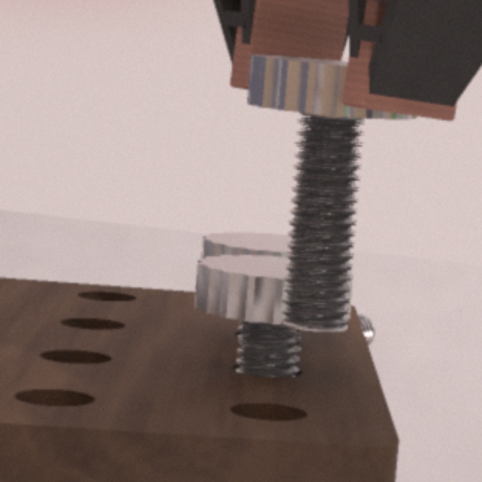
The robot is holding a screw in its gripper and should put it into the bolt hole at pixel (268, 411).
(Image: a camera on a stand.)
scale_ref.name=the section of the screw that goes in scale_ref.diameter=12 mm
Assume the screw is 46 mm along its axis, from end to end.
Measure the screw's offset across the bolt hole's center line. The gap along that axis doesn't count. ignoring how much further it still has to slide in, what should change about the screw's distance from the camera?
make it closer

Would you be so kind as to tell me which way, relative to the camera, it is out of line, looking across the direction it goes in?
Away from the camera

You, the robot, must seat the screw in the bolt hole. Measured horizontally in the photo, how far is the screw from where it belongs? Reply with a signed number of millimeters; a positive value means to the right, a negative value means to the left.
+6.4 mm

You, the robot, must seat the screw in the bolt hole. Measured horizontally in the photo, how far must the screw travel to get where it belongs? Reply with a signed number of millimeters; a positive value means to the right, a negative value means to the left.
-6.4 mm

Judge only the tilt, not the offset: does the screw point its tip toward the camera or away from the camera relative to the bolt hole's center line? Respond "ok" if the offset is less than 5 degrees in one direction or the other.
ok

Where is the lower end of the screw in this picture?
x=313, y=327

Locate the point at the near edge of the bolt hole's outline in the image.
x=267, y=420

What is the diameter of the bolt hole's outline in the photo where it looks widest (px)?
78

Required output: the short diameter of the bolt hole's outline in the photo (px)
17

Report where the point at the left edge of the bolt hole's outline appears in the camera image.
x=229, y=408

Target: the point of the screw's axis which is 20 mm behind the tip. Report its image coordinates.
x=323, y=212

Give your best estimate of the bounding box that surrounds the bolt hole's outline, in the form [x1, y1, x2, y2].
[229, 403, 307, 420]

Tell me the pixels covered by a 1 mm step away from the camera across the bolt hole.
1.3

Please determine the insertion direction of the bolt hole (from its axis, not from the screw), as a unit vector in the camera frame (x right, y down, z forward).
[-0.09, 0.99, 0.12]

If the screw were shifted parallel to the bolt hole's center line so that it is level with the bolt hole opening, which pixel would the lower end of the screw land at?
x=307, y=400
